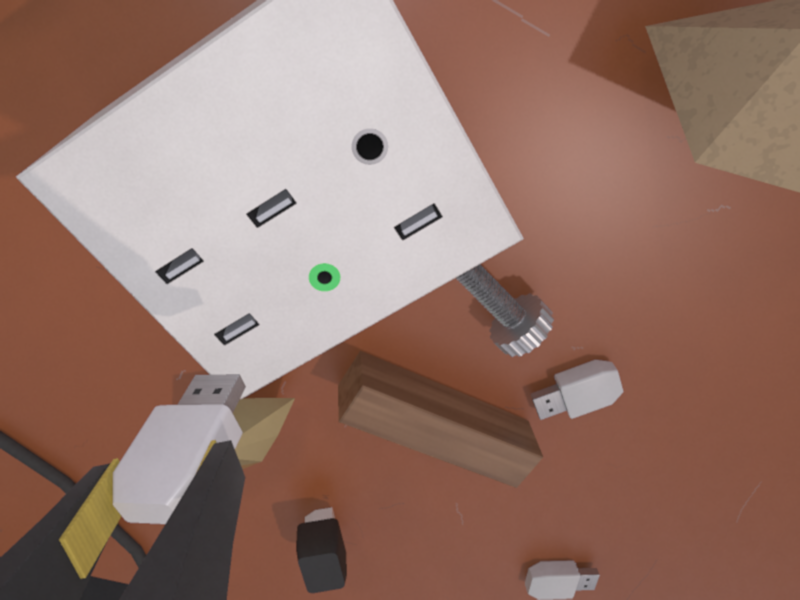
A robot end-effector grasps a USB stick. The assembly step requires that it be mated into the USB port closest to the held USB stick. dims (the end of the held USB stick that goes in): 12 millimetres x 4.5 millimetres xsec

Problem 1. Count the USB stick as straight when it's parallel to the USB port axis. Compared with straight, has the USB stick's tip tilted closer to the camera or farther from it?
Closer to the camera.
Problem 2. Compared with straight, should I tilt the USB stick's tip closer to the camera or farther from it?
Farther from the camera.
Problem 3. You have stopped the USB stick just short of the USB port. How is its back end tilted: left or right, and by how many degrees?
Left, 12°
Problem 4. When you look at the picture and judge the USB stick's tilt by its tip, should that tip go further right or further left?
The tip should go further left.
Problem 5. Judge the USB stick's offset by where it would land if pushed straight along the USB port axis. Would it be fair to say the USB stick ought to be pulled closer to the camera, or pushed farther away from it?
pushed
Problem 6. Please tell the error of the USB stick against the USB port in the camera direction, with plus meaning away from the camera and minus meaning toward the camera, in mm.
-0.9 mm
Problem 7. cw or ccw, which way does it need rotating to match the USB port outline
ccw
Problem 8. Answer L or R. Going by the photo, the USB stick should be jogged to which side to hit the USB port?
R
